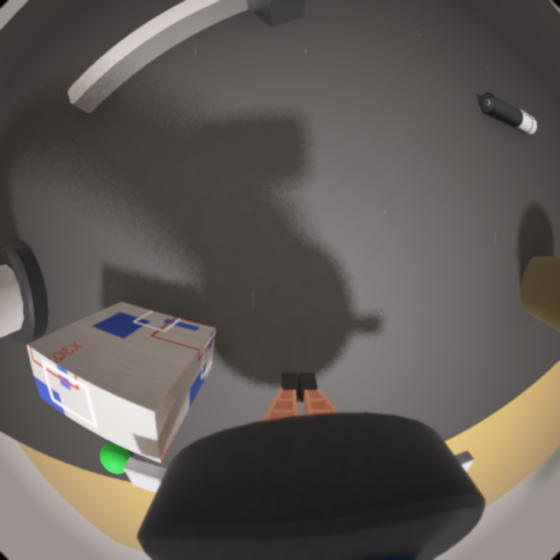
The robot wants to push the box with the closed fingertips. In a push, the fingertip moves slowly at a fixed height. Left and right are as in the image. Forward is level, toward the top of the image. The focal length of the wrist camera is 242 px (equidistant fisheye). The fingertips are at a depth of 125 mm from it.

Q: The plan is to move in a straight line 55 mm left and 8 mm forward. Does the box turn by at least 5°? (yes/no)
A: no
